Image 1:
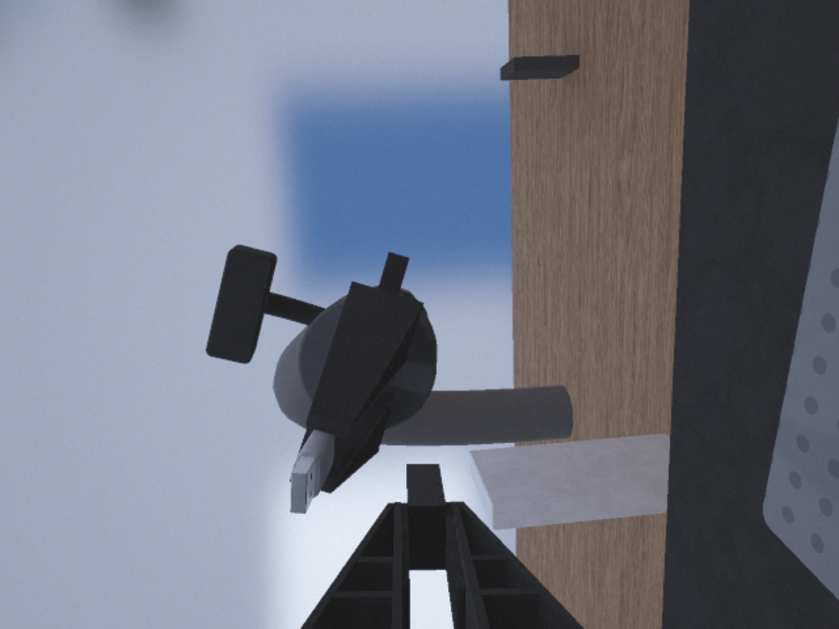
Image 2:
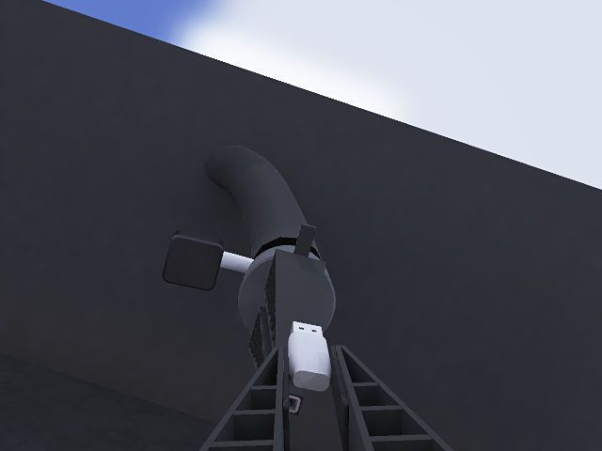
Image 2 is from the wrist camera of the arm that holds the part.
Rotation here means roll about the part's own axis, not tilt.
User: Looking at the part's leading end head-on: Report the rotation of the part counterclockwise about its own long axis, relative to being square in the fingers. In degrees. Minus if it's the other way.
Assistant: 13
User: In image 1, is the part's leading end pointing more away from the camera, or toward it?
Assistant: toward
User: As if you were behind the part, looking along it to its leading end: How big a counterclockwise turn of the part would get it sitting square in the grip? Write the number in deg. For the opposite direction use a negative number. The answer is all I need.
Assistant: 13
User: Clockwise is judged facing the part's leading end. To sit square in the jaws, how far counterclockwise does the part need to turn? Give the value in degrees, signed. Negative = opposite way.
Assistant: -13
